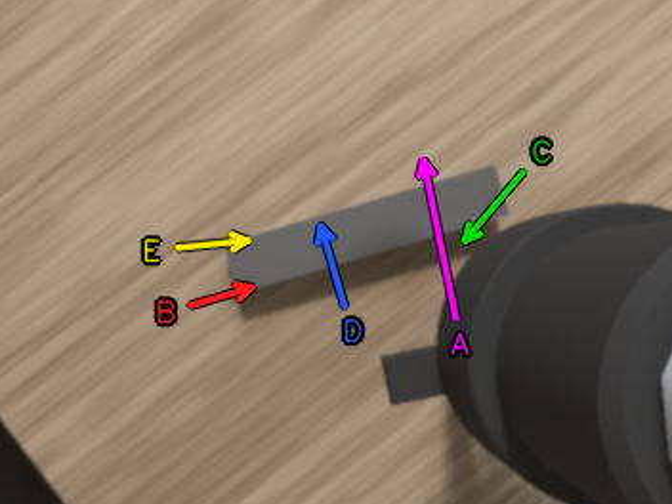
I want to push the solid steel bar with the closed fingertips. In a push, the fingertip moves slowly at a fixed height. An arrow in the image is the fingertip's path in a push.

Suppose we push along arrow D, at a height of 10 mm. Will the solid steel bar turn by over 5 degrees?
Yes
